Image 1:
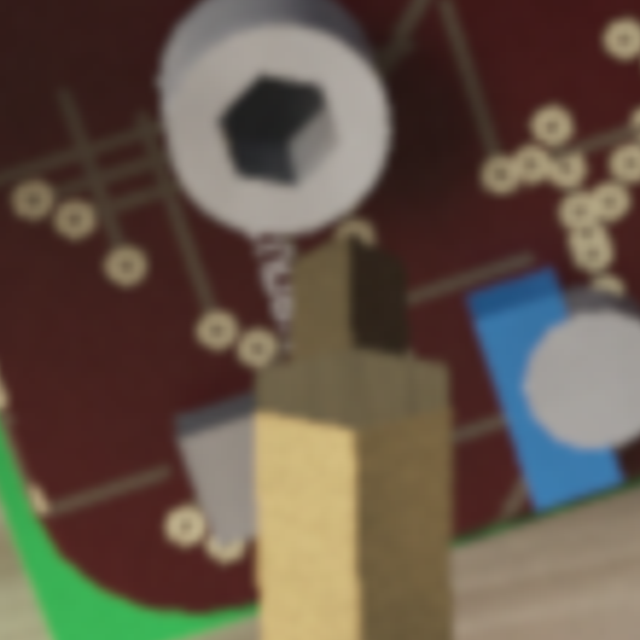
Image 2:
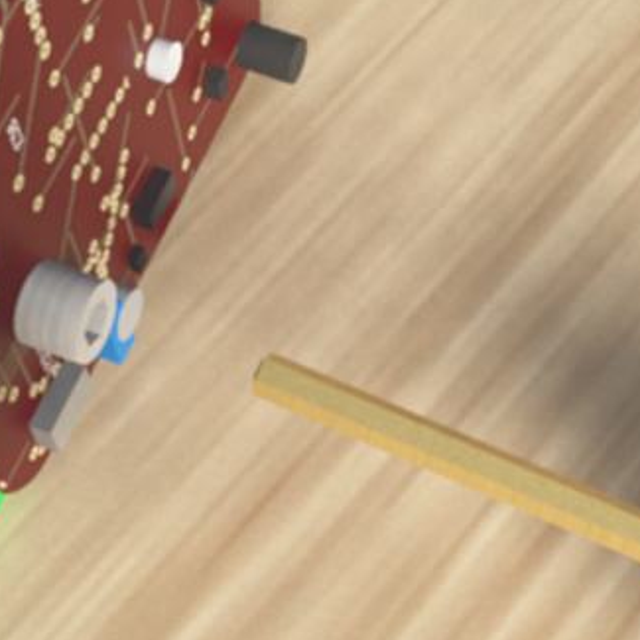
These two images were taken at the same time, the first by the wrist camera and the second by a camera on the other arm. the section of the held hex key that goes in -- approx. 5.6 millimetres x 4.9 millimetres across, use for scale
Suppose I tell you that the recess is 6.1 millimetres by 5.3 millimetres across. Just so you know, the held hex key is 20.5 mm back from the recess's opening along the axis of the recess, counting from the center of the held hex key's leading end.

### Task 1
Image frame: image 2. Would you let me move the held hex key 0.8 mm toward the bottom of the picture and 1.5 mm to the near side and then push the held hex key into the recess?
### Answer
Not yet. Tilt the held hex key's back end 4 degrees toward the top of the picture and 2 degrees to the far side, pivoting on its tip. Twist it 16 degrees counterclockwise, as seen from its back end. Then make that move, and slide it straight in.
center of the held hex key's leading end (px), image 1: (349, 289)
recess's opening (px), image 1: (279, 130)
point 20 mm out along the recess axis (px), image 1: (311, 273)
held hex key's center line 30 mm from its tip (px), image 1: (356, 578)
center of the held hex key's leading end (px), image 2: (261, 373)
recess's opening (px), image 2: (96, 322)
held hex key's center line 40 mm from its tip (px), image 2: (572, 505)
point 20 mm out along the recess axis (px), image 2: (252, 376)
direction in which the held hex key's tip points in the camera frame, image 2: [-0.91, -0.39, 0.13]
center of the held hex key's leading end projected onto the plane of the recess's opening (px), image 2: (102, 318)
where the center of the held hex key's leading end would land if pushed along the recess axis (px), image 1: (312, 142)
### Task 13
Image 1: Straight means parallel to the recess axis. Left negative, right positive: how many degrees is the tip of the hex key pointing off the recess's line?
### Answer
5°
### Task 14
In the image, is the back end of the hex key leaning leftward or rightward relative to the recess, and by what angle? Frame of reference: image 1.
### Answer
Leftward, 5°
